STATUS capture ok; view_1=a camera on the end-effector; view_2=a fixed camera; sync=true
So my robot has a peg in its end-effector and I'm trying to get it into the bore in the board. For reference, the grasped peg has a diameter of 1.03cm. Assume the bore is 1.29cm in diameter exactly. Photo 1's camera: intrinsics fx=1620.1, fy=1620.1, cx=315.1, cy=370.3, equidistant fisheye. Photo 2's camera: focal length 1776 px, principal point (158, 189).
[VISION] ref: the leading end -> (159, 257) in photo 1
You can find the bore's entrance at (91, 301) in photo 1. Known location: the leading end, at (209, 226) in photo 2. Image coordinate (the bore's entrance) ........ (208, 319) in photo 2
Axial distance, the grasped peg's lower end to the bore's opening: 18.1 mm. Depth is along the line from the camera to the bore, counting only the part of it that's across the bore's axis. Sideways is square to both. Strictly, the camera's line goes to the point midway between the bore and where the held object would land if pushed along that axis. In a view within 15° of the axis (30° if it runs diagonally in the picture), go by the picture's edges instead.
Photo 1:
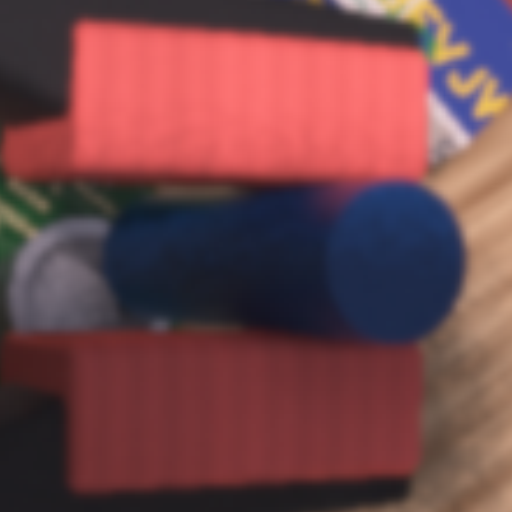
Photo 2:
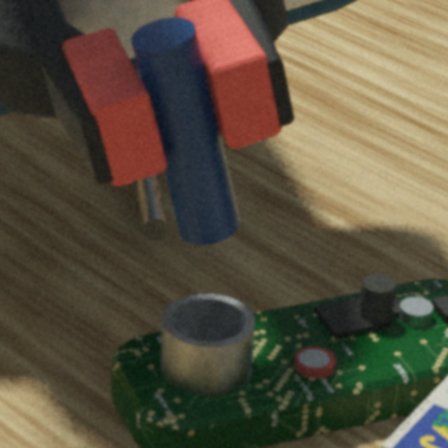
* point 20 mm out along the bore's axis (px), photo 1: (180, 251)
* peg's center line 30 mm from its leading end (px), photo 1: (342, 260)
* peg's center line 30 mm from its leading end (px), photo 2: (172, 72)
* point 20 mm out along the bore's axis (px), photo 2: (212, 220)
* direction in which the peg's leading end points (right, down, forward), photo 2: [0.21, 0.82, 0.53]
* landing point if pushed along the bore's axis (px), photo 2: (206, 316)
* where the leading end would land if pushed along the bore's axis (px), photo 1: (80, 302)

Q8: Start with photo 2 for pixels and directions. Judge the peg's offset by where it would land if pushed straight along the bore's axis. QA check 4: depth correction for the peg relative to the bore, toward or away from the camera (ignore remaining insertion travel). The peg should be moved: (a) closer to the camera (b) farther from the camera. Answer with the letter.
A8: a

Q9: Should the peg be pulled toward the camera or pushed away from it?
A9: pulled

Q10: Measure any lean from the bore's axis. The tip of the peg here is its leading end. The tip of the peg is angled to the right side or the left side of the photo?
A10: It is angled to the right side.

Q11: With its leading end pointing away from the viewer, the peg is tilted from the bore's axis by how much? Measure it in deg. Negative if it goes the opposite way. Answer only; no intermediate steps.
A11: 3

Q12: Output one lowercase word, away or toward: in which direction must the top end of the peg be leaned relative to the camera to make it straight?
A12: away

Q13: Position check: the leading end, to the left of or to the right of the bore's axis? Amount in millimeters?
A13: 0 mm

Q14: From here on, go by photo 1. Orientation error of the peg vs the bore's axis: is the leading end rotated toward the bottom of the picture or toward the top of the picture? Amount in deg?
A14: up, 12°

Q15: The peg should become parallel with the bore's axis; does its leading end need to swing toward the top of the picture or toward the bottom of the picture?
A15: down
